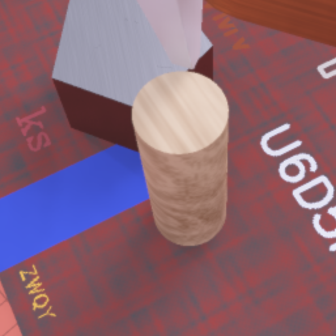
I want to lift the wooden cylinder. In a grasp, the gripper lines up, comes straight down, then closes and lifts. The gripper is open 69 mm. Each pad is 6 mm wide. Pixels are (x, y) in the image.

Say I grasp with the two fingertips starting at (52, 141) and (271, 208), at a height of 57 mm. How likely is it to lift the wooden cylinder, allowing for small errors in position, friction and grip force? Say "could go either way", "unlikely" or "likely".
could go either way
